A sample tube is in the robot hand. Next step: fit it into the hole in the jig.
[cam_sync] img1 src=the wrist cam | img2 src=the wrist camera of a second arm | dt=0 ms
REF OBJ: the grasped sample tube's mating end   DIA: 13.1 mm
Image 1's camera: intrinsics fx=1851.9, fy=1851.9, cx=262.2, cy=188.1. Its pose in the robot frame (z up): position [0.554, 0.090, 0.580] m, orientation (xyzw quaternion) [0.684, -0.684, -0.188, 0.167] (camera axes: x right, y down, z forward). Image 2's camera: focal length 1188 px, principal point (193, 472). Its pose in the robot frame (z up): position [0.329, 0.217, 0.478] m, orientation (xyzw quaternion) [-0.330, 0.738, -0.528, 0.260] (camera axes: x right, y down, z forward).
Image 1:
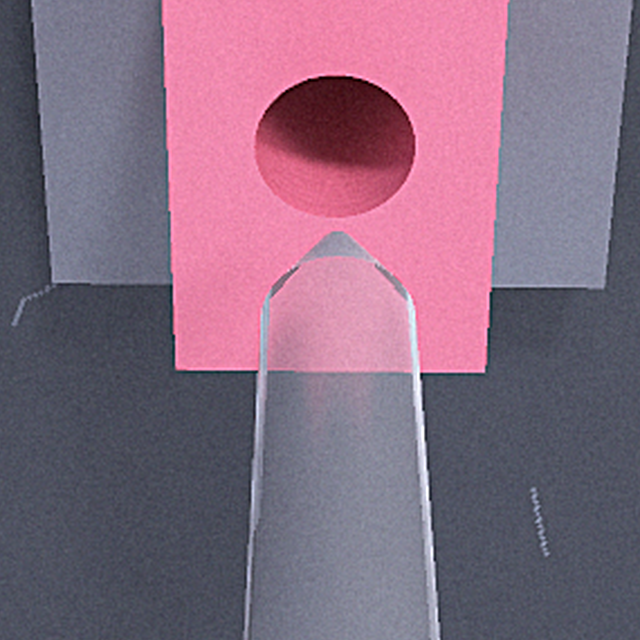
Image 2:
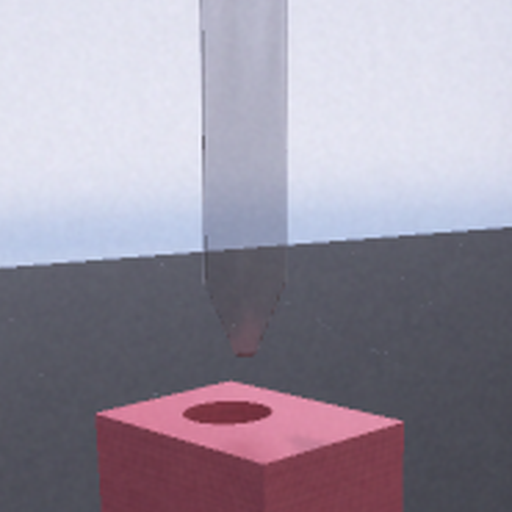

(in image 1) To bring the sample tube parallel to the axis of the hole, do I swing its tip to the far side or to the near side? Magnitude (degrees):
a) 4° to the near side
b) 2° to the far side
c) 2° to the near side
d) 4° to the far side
b
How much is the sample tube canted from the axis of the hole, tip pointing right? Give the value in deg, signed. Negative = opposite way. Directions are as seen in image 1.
0
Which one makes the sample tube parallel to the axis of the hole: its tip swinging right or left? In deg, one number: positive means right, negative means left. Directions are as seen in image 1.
0
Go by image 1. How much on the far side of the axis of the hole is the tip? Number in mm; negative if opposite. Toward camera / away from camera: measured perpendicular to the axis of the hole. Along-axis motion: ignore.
+4.5
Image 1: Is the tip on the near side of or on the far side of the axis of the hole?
Far side
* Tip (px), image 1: (337, 246)
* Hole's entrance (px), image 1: (334, 147)
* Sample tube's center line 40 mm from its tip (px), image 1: (340, 548)
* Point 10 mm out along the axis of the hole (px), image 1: (335, 200)
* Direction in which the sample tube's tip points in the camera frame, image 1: [0.03, -0.51, 0.86]
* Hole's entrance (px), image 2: (227, 412)
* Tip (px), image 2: (245, 354)
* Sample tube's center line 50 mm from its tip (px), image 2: (244, 26)
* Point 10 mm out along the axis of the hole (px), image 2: (226, 354)
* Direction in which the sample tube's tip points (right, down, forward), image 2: [0.02, 0.94, 0.33]
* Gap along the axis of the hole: 10.5 mm
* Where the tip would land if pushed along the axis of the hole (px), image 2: (246, 416)
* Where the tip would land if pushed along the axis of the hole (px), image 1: (336, 189)
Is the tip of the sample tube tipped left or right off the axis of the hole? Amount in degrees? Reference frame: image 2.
Left, 1°
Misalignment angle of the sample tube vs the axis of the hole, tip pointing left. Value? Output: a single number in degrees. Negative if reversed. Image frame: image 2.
+1
